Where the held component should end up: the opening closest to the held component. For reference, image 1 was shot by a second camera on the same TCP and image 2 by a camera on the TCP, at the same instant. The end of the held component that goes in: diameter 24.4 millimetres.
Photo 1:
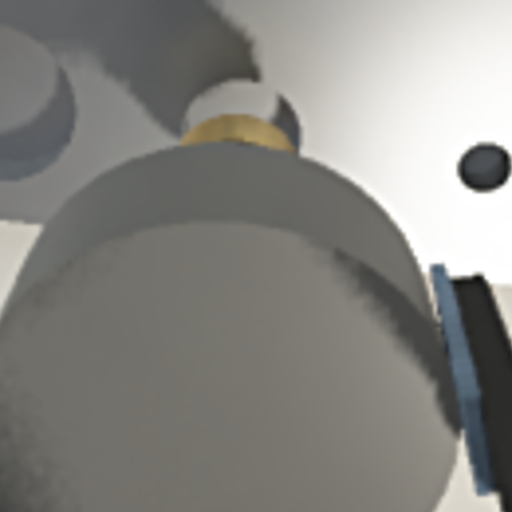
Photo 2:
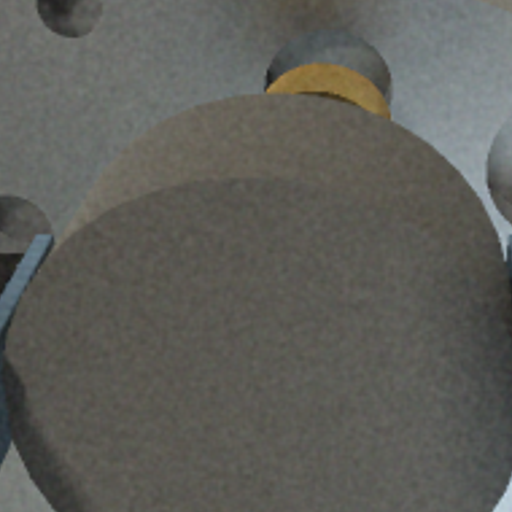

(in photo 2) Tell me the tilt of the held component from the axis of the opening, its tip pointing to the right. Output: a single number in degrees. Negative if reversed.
3
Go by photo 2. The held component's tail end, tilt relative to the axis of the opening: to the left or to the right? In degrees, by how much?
left, 3 deg
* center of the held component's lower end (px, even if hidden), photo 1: (236, 171)
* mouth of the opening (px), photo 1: (241, 137)
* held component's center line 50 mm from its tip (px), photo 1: (225, 318)
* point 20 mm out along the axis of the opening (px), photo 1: (234, 178)
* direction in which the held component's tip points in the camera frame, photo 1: [-0.05, -0.36, 0.93]
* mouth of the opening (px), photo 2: (328, 89)
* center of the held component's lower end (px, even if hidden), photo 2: (324, 124)
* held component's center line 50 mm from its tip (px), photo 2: (290, 281)
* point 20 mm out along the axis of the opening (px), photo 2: (324, 133)
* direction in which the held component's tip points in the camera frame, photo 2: [0.05, -0.34, 0.94]
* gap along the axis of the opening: 16 mm
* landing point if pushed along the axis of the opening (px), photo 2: (328, 89)
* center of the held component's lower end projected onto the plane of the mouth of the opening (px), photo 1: (242, 137)
